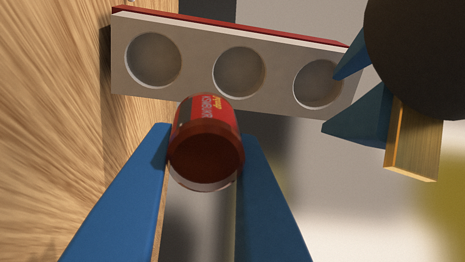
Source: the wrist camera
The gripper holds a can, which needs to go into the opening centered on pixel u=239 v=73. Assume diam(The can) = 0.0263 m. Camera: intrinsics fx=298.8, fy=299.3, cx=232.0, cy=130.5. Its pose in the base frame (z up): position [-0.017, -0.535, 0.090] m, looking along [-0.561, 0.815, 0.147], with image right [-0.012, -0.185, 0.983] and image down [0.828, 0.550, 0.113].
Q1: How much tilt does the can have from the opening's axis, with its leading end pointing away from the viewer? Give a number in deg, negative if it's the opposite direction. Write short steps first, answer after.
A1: If it were straight, the can would be seen about 24° from end-on
It's seen about 23° from end-on
Its tail end leans 24 - 23 = 1° toward the viewer, so its leading end points away from the viewer
Answer: 1

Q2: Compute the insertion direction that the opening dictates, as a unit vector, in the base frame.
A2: [-0.86, 0.50, 0.00]

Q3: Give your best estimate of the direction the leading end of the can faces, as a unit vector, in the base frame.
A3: [-0.86, 0.51, 0.00]

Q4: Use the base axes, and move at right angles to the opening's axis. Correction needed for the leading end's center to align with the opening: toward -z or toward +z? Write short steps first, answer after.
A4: Move to the right ≈ 22.7 mm, along [-0.17, -0.30, 0.94]
Move away from the viewer ≈ 6.2 mm, along [0.47, 0.81, 0.34]
z: 22.7 × 0.94 + 6.2 × 0.34 = 23.4 mm
Answer: +z

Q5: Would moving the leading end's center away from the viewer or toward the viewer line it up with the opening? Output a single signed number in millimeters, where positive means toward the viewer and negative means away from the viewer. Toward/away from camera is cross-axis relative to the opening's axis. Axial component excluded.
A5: -6.2

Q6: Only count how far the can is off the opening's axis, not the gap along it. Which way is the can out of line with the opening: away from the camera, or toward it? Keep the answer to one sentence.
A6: It is out of line toward the camera.

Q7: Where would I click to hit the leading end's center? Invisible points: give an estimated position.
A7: (205, 119)

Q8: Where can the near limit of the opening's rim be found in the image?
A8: (234, 47)

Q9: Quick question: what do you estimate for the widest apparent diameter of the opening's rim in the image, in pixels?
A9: 52

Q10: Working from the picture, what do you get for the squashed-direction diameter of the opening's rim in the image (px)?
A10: 50

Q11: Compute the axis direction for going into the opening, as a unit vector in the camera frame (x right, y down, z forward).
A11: [-0.08, -0.44, 0.90]

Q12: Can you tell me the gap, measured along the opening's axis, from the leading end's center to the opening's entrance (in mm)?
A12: 79.9

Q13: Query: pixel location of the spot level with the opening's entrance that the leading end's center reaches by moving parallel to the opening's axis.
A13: (205, 71)

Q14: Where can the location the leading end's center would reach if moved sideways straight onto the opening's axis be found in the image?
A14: (258, 121)
